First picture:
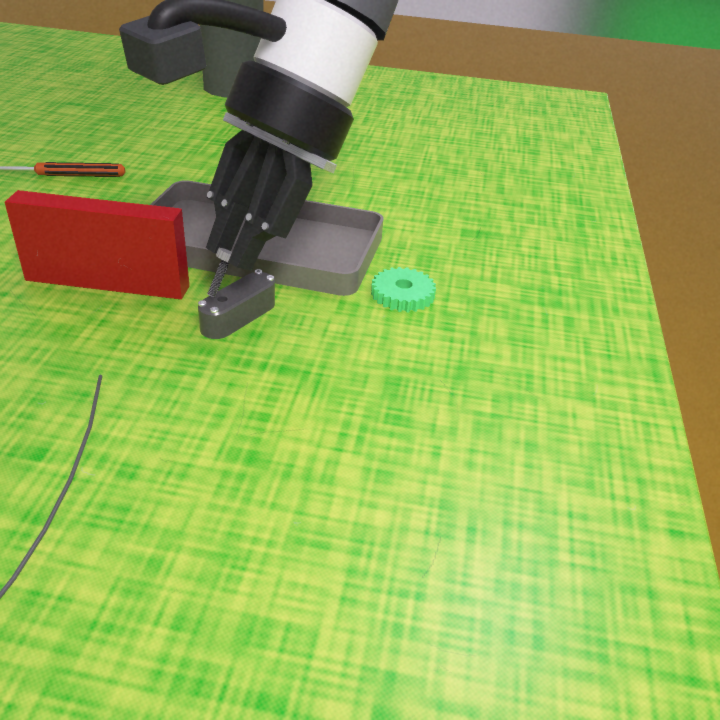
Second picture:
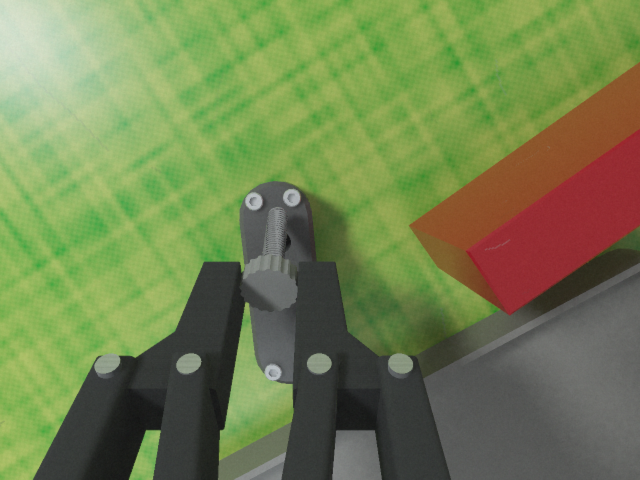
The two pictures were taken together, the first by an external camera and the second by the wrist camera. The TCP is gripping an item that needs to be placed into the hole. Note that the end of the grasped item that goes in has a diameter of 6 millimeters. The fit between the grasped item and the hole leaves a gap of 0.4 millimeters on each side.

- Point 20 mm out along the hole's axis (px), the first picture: (220, 273)
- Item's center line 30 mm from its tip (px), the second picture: (269, 287)
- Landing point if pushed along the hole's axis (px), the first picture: (211, 304)
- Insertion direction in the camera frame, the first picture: [-0.06, 0.78, 0.62]
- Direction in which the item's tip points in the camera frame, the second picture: [0.00, -0.62, 0.78]
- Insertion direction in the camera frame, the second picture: [-0.02, -0.12, 0.99]
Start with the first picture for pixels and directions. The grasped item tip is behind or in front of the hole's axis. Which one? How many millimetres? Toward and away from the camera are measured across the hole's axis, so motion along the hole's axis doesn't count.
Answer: In front, 5 mm
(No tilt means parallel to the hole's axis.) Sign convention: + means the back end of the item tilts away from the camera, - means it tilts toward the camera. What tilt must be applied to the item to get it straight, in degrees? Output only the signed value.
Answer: -19
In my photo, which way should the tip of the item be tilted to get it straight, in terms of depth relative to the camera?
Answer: Away from the camera
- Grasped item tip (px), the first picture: (211, 295)
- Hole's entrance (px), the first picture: (222, 299)
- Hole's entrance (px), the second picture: (279, 242)
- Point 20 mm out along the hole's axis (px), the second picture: (275, 251)
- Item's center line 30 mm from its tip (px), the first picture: (228, 254)
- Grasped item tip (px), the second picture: (278, 214)
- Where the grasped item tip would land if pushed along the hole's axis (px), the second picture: (279, 213)
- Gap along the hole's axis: 7 mm
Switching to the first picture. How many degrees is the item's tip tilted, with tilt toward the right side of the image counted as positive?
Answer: -26°
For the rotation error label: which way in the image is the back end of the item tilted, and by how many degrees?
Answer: Right, 26°
